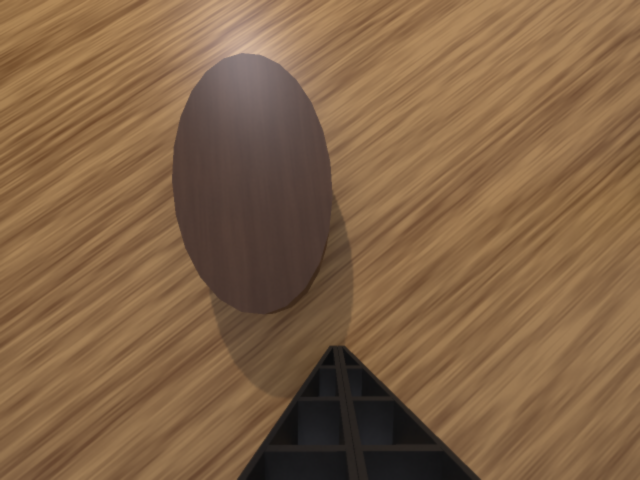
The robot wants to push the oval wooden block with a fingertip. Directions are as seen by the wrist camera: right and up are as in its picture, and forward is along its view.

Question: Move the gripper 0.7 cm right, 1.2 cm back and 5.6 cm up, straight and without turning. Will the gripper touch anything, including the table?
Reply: No

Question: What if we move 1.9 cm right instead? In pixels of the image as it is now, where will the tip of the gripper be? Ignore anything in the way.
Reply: (376, 359)
